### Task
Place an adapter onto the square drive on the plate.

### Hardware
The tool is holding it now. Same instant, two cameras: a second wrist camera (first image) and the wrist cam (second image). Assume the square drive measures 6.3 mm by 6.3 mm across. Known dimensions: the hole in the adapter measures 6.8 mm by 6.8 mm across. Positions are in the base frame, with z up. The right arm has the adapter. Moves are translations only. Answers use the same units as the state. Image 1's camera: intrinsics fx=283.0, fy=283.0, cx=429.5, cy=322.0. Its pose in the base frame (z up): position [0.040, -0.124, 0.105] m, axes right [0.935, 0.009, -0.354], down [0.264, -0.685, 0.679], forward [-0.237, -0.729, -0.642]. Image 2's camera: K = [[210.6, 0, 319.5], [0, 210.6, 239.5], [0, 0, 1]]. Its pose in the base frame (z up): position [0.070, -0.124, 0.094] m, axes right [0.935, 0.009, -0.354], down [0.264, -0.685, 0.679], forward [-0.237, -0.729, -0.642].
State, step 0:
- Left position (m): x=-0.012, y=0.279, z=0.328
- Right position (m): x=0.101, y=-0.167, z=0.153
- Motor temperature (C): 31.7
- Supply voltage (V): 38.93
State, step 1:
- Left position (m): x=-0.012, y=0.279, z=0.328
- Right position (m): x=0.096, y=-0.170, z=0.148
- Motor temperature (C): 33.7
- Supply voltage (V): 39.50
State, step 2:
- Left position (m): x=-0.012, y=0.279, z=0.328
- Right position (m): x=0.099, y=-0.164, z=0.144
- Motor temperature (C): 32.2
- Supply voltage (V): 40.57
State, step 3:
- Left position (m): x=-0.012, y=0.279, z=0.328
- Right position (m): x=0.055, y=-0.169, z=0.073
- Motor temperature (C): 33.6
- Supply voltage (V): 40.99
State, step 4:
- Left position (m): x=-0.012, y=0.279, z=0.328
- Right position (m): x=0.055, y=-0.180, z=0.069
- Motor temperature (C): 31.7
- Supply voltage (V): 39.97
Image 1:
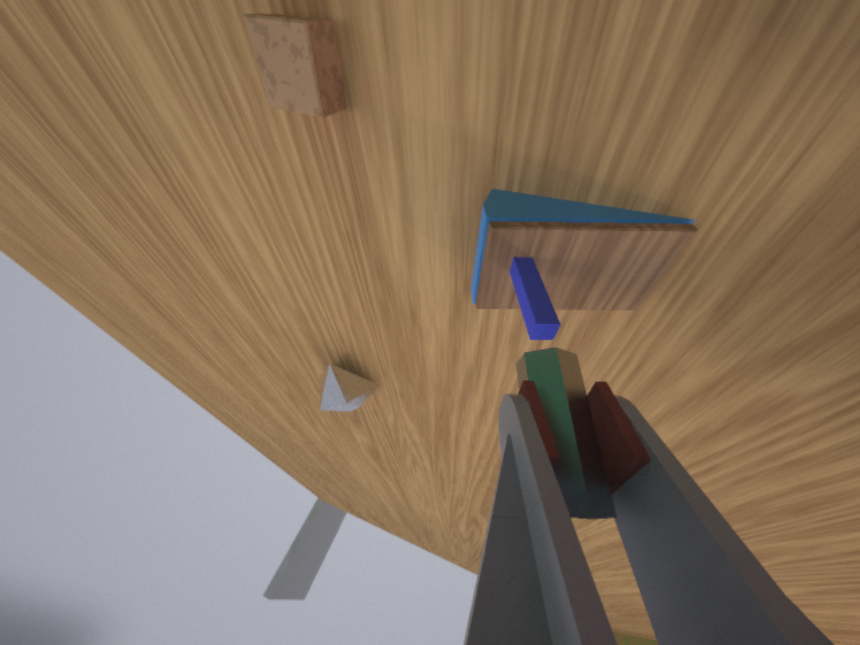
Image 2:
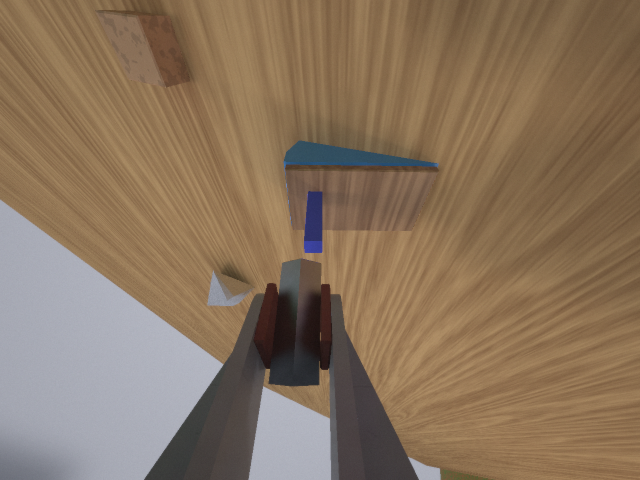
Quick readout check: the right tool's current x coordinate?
0.055
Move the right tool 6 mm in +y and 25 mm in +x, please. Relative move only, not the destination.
x=0.025, y=0.006, z=0.000
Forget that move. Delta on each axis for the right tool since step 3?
x=0.000, y=-0.011, z=-0.004
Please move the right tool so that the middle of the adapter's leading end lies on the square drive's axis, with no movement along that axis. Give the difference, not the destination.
x=0.003, y=-0.001, z=-0.001
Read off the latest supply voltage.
39.97 V
